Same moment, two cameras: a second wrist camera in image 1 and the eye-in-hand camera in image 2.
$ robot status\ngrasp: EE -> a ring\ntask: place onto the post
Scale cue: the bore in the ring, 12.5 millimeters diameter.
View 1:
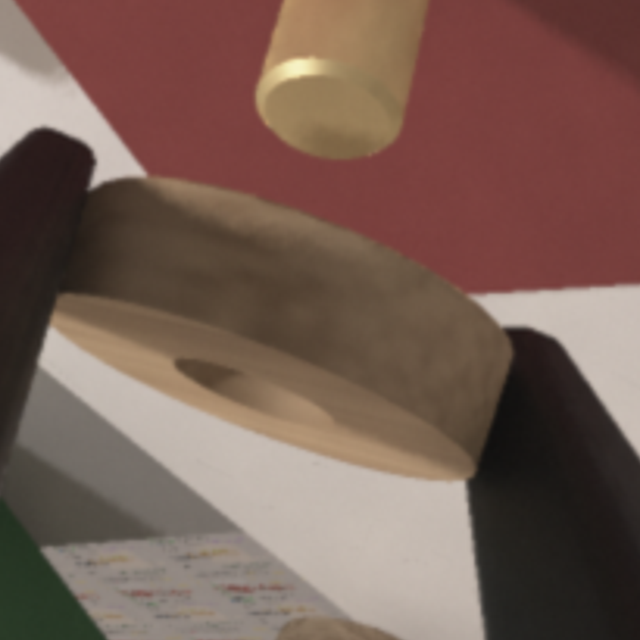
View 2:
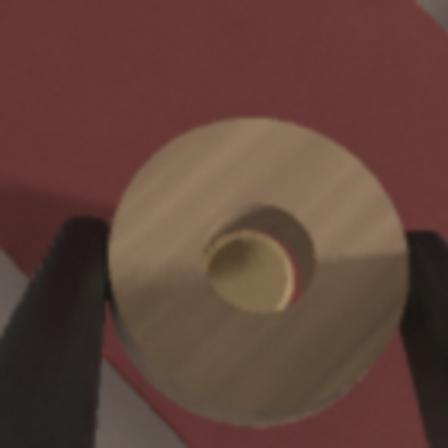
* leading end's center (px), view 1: [296, 281]
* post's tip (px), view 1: [326, 118]
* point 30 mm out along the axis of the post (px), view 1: [239, 452]
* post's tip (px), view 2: [247, 278]
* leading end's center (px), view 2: [249, 280]
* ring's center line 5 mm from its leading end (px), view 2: [255, 267]
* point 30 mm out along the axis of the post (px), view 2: [269, 283]
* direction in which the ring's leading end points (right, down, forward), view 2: [-0.09, 0.45, 0.89]
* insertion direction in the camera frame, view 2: [-0.04, 0.16, 0.99]
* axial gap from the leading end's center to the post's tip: 16 mm
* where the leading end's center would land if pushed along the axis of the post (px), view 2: [239, 278]
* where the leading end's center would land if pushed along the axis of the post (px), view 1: [336, 122]
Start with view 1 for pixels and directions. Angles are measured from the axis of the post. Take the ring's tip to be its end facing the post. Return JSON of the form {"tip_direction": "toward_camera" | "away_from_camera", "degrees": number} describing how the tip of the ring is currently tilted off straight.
{"tip_direction": "toward_camera", "degrees": 17}
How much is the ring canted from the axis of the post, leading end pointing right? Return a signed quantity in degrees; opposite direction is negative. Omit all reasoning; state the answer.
6
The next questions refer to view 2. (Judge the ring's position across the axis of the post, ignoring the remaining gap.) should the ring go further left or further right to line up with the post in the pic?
further right
